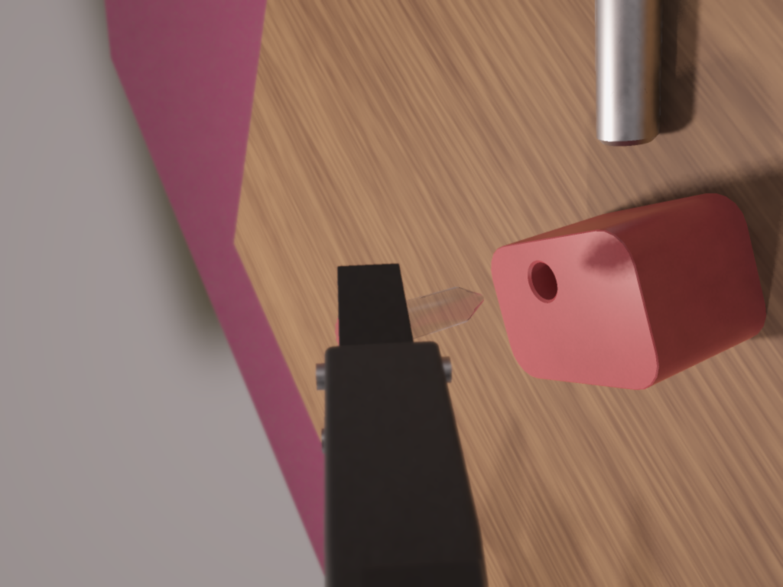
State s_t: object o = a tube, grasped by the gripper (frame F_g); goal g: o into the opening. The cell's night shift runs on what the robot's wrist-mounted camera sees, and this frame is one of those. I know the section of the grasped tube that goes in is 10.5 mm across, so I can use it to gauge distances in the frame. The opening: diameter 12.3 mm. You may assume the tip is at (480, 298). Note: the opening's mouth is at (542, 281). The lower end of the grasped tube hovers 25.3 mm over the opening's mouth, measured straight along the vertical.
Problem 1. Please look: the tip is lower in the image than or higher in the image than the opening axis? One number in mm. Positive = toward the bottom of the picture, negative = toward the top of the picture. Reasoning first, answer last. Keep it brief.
Tip at (480, 298), opening at (542, 281)
Gap along the axis ≈ 25.3 mm
Pushed straight in, it lands at (546, 275)
Its miss has a component of 4.9 px toward the top of the picture
Scale that way ≈ 3.21 px/mm
Offset = 4.9 / 3.21 = 1.5 mm
So: -1.5
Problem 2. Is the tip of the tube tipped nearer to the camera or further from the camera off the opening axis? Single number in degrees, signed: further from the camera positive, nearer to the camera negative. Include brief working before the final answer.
If it were straight, the tube would be seen about 58° from end-on
It's seen about 42° from end-on
Its back end leans 58 - 42 = 16° nearer to the camera, so its tip points further from the camera
So: 16
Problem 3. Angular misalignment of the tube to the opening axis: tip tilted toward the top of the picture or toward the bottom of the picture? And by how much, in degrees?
2° down
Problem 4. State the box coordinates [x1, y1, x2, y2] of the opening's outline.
[529, 262, 555, 300]
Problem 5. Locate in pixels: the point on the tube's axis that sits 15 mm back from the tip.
(445, 308)
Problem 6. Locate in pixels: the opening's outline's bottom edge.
(548, 300)
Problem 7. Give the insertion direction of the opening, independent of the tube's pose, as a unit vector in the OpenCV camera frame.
[0.86, -0.28, 0.42]
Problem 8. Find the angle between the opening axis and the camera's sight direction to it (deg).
53
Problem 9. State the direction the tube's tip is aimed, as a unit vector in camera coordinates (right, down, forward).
[0.73, -0.20, 0.65]
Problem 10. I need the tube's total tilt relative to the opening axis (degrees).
16
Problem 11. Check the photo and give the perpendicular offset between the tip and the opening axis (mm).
3.7
